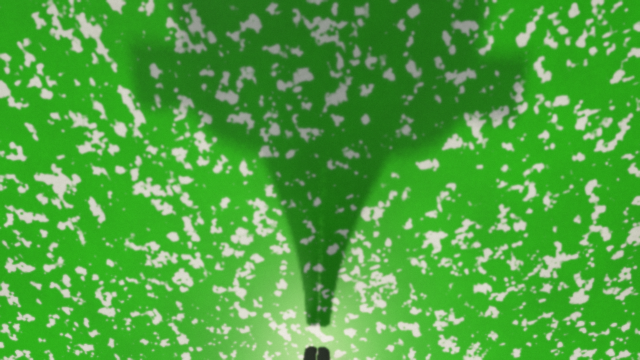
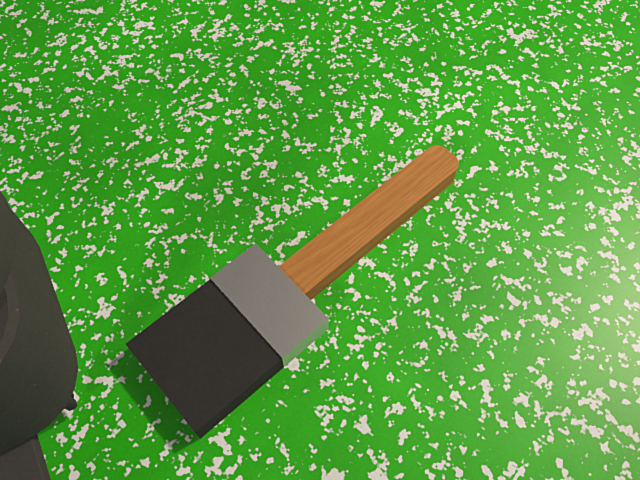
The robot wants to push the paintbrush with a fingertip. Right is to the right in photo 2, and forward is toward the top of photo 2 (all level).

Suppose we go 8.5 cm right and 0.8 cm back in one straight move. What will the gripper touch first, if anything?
The paintbrush
